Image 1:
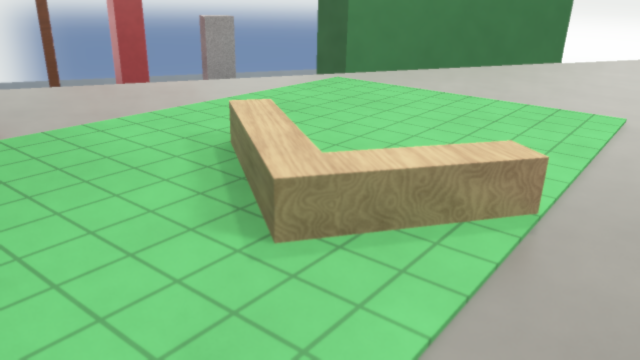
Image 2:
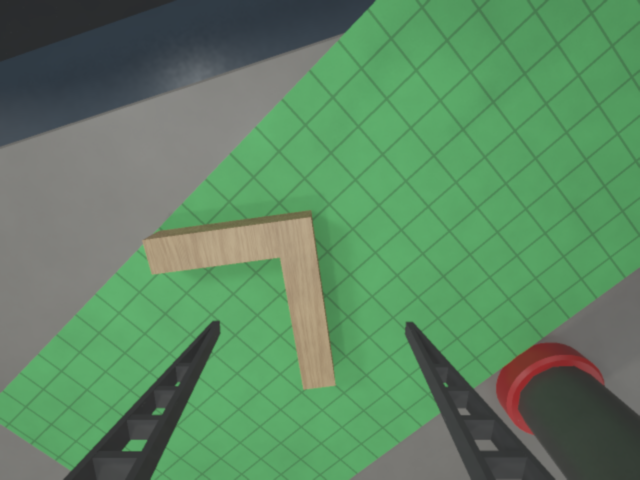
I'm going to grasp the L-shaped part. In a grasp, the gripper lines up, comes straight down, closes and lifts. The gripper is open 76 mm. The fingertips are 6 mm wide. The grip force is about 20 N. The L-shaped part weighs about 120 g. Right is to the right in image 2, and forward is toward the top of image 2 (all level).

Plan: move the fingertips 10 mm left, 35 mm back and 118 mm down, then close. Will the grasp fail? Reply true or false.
true
